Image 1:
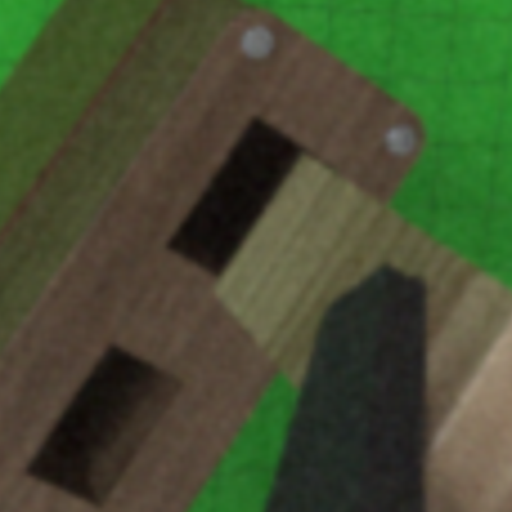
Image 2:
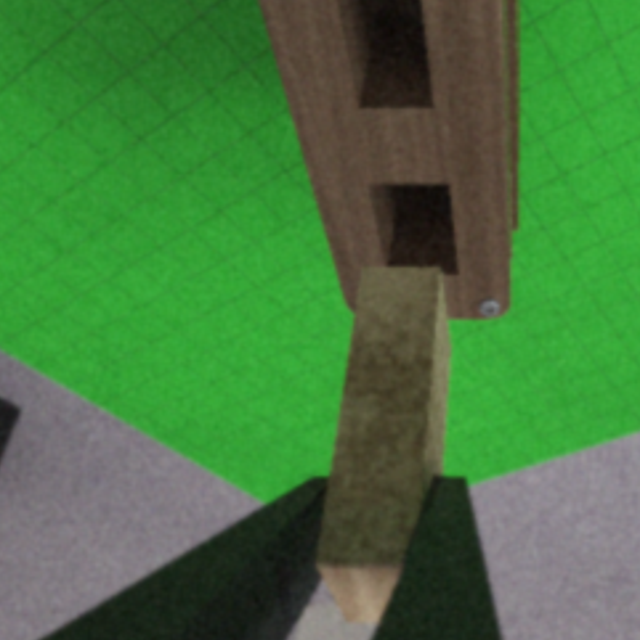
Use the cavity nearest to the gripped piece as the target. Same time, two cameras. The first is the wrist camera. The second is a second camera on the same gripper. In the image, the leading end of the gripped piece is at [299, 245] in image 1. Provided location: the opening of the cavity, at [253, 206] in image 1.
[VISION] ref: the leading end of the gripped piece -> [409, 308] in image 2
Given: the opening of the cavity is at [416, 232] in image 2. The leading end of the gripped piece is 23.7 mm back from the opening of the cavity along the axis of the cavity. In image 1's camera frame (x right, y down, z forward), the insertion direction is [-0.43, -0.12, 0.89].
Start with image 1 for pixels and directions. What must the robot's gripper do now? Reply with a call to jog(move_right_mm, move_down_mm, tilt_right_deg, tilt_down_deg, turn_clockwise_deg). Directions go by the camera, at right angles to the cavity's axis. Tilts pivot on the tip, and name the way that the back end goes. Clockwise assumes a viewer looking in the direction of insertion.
jog(0.2, 0.2, 0, 0, 0)
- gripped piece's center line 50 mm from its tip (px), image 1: [444, 371]
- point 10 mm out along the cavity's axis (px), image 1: [272, 222]
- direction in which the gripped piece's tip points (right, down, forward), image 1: [-0.43, -0.13, 0.89]
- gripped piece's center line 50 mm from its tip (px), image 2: [387, 509]
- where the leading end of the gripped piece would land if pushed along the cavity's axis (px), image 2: [417, 232]
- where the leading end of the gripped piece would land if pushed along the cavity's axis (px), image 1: [251, 205]
